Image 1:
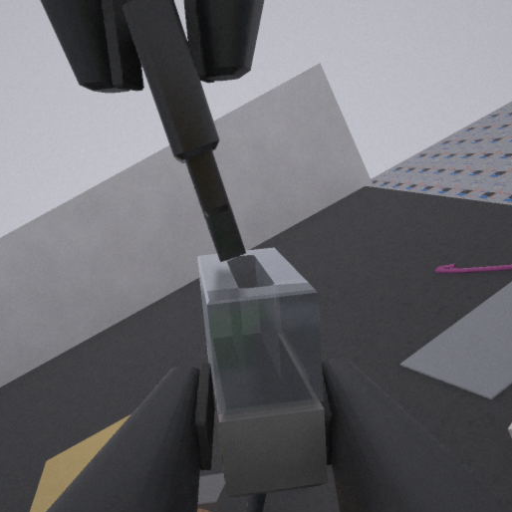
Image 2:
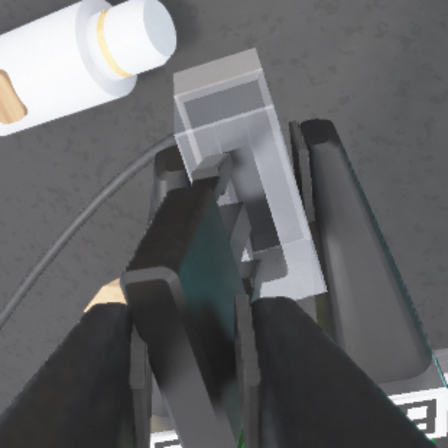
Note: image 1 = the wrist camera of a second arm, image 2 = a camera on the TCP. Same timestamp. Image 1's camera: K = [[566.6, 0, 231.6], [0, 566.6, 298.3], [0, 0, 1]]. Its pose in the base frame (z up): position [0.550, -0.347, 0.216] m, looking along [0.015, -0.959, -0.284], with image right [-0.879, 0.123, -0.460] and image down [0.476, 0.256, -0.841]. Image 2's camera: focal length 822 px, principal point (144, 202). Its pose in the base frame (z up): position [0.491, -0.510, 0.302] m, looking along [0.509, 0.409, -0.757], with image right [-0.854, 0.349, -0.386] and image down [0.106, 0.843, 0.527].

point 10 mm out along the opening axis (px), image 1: (242, 213)
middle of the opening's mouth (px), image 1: (247, 269)
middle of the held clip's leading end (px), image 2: (234, 215)
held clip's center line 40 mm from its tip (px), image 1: (151, 21)
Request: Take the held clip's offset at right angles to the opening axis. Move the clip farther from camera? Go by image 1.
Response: No
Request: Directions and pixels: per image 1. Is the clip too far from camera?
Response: Yes
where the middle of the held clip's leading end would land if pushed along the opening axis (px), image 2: (233, 206)
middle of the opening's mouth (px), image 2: (254, 217)
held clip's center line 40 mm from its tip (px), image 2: (180, 368)
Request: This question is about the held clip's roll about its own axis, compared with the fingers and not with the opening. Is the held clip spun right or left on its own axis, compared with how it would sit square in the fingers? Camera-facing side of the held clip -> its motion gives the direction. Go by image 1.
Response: right
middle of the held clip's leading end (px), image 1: (228, 249)
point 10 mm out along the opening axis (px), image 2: (259, 246)
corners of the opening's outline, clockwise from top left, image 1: (224, 257), (253, 254), (276, 285), (239, 289)
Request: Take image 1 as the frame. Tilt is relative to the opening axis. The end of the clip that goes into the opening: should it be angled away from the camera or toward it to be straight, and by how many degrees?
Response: Away from the camera, 2°
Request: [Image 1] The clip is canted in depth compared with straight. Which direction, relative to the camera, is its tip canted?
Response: Toward the camera
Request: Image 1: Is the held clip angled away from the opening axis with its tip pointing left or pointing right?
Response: right
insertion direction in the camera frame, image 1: [0.09, 0.96, 0.27]
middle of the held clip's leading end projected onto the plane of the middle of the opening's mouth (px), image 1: (230, 267)
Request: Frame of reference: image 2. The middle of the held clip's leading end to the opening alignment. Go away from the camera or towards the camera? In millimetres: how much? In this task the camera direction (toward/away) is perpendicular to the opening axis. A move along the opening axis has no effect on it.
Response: away, 3 mm
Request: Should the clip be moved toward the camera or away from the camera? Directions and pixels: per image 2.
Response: away from the camera
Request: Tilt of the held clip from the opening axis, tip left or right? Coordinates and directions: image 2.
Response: right
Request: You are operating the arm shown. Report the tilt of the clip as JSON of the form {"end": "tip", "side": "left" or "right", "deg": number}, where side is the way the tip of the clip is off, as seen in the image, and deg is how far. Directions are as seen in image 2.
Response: {"end": "tip", "side": "right", "deg": 13}
